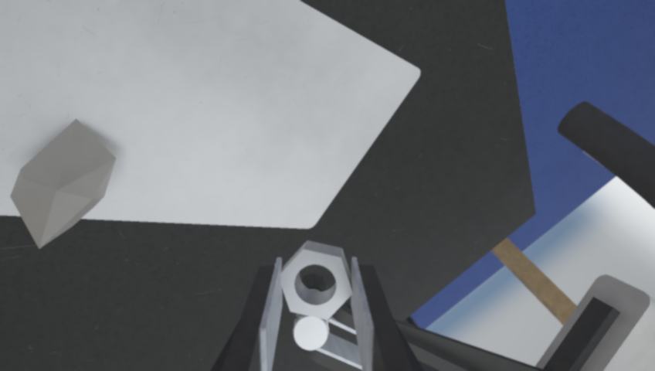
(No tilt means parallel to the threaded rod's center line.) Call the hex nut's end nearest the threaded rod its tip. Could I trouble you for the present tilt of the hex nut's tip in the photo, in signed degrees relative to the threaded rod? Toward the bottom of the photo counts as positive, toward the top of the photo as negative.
-8.4°
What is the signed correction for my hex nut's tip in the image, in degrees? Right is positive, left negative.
-5.5°
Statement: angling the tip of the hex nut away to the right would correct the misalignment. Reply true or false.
false
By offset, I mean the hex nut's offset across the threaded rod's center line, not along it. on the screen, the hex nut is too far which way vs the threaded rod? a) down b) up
b
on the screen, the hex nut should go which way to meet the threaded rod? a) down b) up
a
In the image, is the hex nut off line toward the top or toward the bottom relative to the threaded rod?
Toward the top
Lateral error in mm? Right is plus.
3 mm
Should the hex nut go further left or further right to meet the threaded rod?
left
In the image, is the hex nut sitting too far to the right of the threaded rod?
Yes
